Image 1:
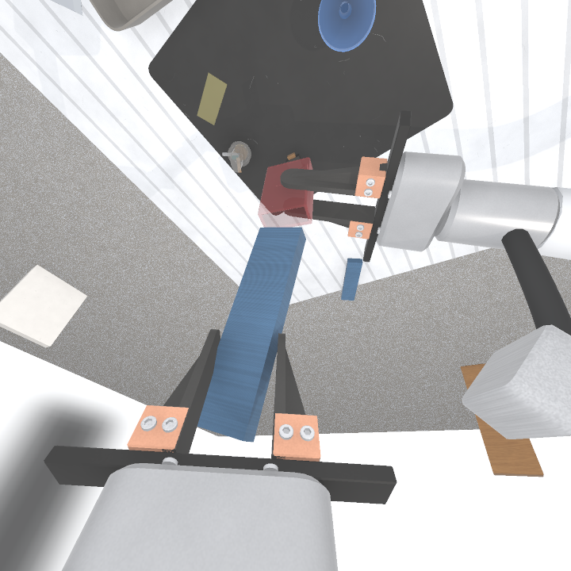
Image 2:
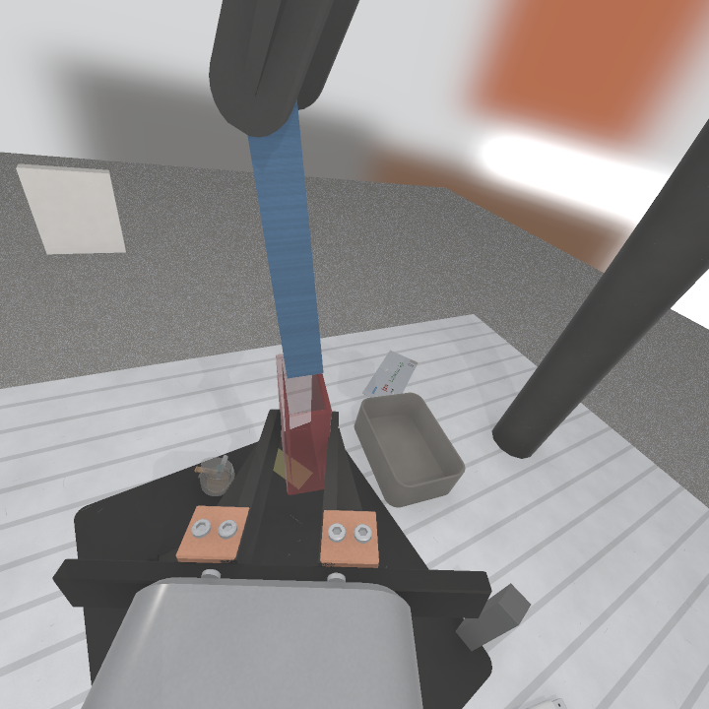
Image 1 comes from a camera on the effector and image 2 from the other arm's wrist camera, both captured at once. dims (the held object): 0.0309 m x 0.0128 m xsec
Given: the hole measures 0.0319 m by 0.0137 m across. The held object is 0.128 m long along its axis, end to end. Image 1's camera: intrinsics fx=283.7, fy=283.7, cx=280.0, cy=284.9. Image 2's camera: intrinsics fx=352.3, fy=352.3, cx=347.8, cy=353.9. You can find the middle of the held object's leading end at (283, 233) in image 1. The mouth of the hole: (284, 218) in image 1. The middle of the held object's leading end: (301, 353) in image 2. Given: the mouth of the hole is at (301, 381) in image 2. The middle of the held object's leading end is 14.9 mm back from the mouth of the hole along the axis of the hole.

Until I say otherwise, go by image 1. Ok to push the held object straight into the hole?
Not yet. Tilt the held object's back end 8 degrees right and 9 degrees closer to the camera, pivoting on its tip. Then slide it straight in.
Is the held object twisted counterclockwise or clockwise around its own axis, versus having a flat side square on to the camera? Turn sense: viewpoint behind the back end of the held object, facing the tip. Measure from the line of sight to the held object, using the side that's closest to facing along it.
Counterclockwise
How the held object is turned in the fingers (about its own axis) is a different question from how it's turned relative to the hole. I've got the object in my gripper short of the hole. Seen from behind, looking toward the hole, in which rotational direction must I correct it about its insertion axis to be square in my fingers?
Clockwise
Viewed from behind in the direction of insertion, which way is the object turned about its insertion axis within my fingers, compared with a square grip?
Anticlockwise
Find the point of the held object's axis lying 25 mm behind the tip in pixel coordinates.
(273, 263)
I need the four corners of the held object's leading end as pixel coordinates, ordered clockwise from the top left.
(260, 227), (301, 227), (306, 239), (266, 238)
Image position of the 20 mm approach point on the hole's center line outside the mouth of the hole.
(282, 238)
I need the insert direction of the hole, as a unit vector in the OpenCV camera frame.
[0.10, -0.82, 0.56]
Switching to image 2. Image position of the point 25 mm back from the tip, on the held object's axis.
(293, 292)
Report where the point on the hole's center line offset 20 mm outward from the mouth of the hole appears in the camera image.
(301, 343)
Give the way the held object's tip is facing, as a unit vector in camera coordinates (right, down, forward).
[0.04, 0.85, 0.52]
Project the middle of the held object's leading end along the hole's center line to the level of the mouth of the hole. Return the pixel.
(301, 381)
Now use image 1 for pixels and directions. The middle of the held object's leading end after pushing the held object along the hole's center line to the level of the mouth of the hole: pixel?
(284, 218)
